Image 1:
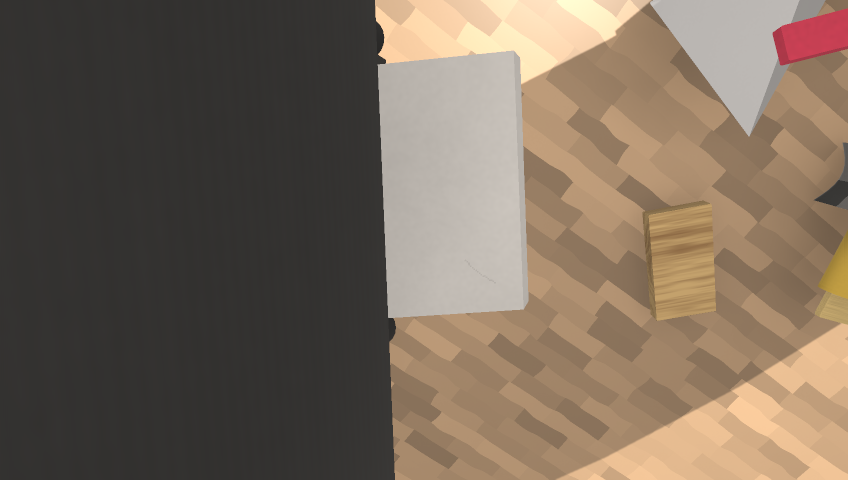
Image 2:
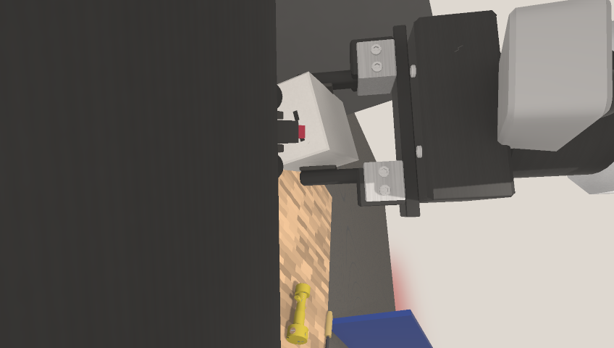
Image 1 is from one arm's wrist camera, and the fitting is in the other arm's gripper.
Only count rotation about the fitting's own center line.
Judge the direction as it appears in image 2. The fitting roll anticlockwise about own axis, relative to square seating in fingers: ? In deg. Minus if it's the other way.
0
